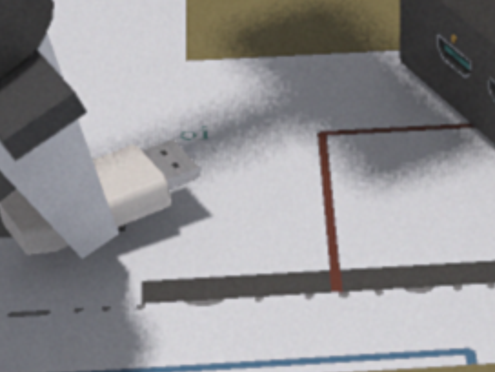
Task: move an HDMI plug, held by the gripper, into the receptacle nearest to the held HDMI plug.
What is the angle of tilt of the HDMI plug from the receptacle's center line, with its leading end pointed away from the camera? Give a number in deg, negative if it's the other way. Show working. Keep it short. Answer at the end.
If it were straight, the HDMI plug would be seen about 71° from end-on
It's seen about 73° from end-on
Its tail end leans 73 - 71 = 2° away from the camera, so its leading end points towards the camera
So: -2
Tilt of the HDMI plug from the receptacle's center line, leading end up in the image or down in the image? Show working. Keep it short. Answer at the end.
Leading end at (187, 160)
30 mm back along its center line: (69, 206)
If it were straight, that would be at (68, 200)
The difference has a component of 6.7 px down in the image
At about 4.5 px/mm, that's 6.7 / 4.5 = 1.5 mm
Its tail end leans asin(1.5 / 30) = 3° that way, so its leading end points up in the image
So: up
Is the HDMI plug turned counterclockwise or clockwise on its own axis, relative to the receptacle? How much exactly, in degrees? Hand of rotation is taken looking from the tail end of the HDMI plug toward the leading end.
1 deg counterclockwise
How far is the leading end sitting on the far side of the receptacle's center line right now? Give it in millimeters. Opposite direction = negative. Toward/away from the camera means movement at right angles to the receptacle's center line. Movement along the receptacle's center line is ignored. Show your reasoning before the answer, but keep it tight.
Leading end at (187, 160), receptacle at (454, 57)
Gap along the axis ≈ 73.0 mm
Pushed straight in, it lands at (453, 73)
Its miss has a component of 5.0 px away from the camera
Scale that way ≈ 1.88 px/mm
Offset = 5.0 / 1.88 = 2.7 mm
So: +2.7
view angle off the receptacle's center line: 62 deg
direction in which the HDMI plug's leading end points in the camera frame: [0.85, -0.40, 0.34]
